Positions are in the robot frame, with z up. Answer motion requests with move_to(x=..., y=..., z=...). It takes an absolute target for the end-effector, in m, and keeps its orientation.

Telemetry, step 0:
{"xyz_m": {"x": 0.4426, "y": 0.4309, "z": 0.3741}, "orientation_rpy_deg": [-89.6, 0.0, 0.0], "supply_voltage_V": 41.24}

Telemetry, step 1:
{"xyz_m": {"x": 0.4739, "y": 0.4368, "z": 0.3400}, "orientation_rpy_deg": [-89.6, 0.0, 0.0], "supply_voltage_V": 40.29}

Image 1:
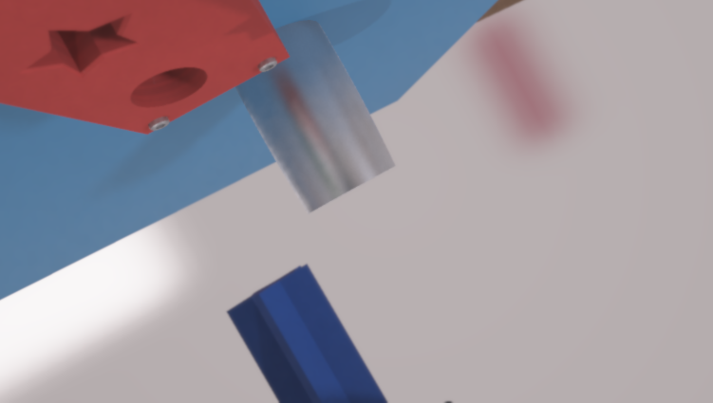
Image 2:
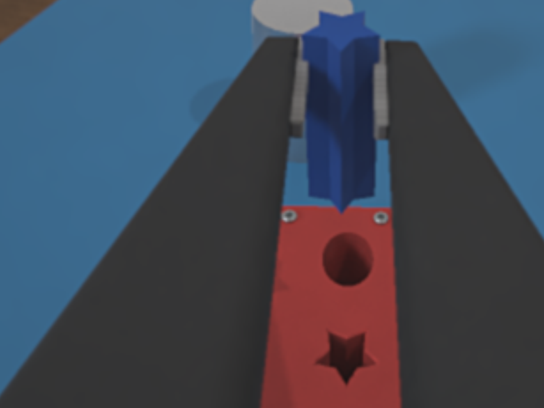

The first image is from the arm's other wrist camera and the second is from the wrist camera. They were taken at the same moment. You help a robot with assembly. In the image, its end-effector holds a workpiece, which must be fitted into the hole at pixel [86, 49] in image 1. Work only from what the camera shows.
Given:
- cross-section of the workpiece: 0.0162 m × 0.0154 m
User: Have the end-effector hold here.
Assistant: move_to(x=0.4739, y=0.4368, z=0.3400)
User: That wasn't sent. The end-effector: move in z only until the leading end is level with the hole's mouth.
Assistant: move_to(x=0.4739, y=0.4368, z=0.2949)
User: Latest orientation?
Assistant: [-89.6, 0.0, 0.0]
